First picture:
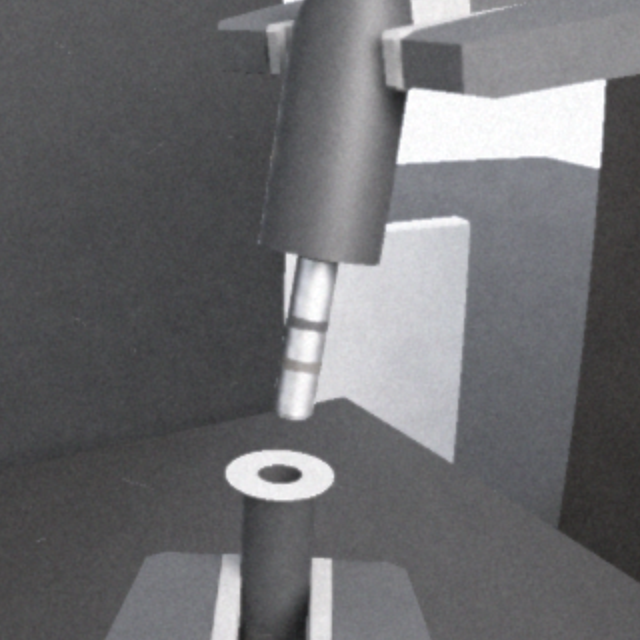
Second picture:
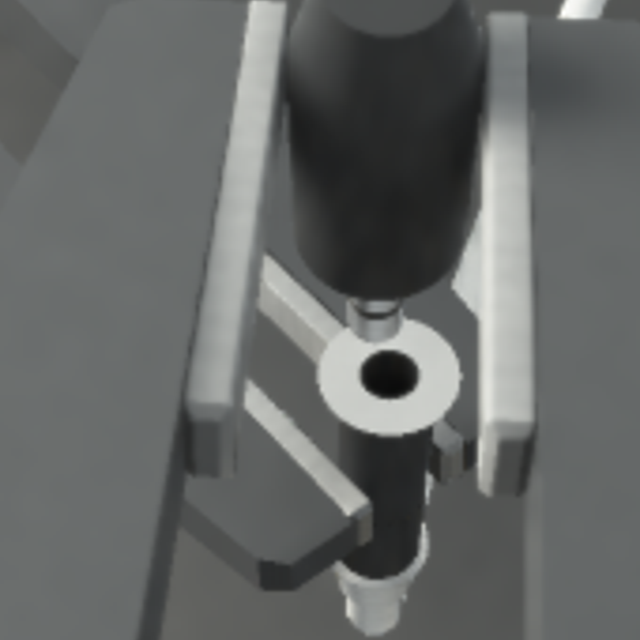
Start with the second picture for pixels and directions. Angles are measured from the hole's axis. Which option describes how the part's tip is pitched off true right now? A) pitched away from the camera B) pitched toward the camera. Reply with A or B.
A

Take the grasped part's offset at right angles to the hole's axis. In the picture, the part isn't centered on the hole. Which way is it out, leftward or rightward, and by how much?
Leftward, 1.1 mm
